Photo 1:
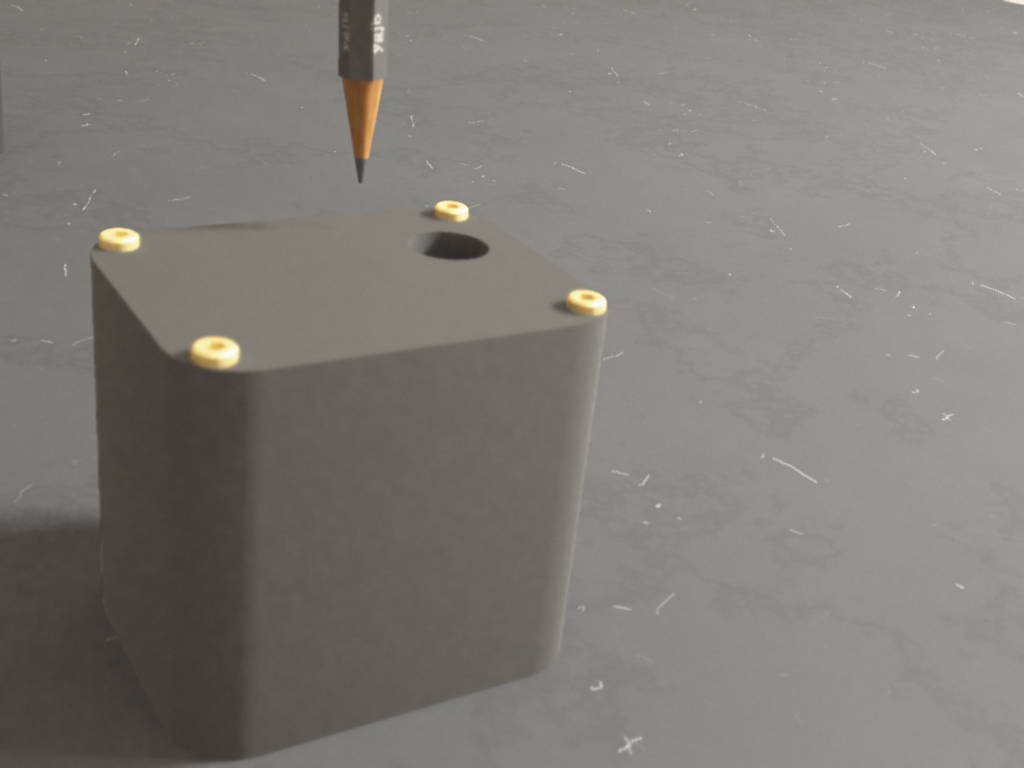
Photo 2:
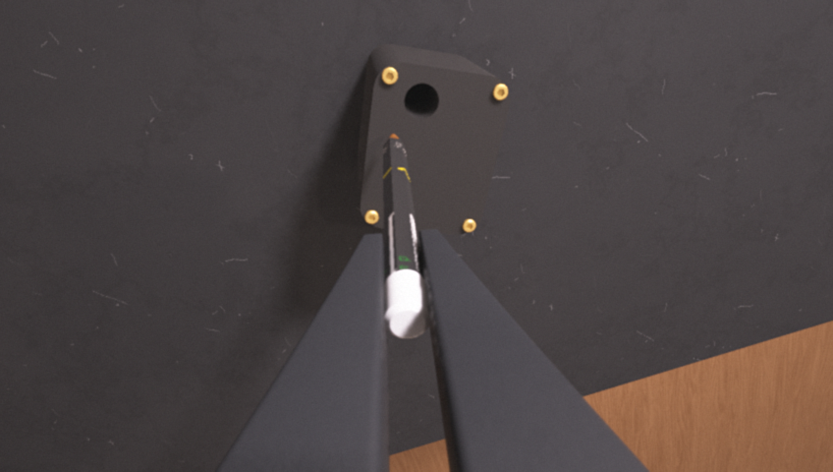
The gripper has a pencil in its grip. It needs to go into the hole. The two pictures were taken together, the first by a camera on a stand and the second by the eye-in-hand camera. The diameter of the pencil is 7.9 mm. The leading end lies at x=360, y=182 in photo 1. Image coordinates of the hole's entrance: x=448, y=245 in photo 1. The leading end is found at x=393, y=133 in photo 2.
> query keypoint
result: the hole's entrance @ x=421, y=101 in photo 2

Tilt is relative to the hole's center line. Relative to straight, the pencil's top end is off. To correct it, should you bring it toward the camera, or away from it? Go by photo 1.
toward
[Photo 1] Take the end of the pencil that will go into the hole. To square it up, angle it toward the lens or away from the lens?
Away from the lens
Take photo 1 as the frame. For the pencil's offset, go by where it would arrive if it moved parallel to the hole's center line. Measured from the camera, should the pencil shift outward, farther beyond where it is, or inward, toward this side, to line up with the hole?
Inward
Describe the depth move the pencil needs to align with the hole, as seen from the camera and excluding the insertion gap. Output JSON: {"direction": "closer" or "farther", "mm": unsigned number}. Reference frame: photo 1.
{"direction": "closer", "mm": 3.8}
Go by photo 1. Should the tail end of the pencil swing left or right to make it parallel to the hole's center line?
right
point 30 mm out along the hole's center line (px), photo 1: x=463, y=69
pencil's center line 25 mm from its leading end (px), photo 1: x=363, y=31
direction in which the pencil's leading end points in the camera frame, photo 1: [-0.06, 0.92, 0.38]
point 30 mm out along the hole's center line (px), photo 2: x=434, y=120
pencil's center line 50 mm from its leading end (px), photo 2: x=396, y=181
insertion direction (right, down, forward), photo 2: [-0.13, -0.47, 0.87]
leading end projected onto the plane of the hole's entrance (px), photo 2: x=391, y=127
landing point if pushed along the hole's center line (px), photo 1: x=358, y=230
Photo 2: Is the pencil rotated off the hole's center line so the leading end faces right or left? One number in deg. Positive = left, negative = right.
-3.7
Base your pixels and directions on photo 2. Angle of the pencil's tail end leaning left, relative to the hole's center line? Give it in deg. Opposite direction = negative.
3.7
